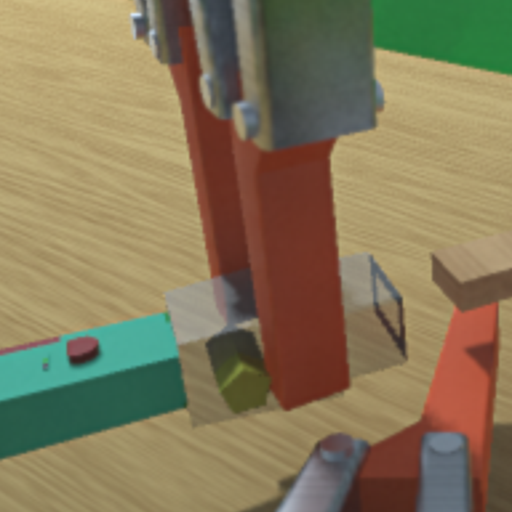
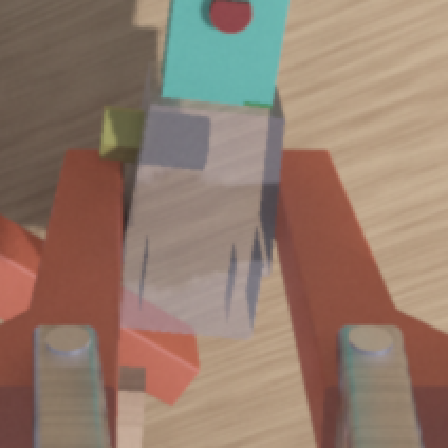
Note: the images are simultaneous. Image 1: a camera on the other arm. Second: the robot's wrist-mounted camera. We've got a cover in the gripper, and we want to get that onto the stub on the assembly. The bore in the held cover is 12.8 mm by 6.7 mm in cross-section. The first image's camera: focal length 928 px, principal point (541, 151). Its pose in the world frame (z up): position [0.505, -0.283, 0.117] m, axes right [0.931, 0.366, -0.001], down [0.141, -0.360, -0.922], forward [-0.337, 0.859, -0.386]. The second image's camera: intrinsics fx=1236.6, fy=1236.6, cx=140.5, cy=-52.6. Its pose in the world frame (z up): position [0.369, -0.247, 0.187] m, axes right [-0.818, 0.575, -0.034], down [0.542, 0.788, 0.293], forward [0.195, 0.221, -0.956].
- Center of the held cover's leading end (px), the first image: (387, 305)
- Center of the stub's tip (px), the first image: (446, 281)
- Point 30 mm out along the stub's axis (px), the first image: (267, 332)
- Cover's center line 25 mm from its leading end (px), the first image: (243, 341)
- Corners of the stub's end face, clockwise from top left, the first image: (430, 251), (460, 282), (462, 312), (432, 280)
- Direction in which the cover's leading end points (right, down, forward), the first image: [0.89, -0.18, 0.41]
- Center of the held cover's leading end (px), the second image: (182, 307)
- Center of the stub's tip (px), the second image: (104, 376)
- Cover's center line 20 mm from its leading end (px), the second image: (200, 186)
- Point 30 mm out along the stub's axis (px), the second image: (114, 188)
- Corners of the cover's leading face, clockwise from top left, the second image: (117, 275), (244, 288), (252, 341), (115, 327)
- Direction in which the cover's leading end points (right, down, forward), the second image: [-0.12, 0.95, 0.29]
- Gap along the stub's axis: 6.8 mm
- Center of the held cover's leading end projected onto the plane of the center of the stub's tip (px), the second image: (179, 347)
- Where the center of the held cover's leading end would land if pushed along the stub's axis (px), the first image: (422, 294)
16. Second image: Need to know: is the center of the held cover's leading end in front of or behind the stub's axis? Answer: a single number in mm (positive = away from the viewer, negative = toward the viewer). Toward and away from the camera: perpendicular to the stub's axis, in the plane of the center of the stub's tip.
8.4
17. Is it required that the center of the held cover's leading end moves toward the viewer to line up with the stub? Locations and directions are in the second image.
Yes
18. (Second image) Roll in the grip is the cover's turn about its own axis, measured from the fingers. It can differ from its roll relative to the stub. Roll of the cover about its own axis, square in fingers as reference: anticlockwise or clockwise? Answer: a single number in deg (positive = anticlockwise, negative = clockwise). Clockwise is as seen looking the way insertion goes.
0
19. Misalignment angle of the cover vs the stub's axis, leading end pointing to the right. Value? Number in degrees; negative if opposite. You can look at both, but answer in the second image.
-3
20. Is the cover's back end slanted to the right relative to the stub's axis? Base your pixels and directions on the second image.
Yes
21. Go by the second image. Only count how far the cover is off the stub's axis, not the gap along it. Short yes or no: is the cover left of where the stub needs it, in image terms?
No
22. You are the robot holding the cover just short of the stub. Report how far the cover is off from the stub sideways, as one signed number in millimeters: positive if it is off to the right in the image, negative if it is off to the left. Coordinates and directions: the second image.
+10.7 mm
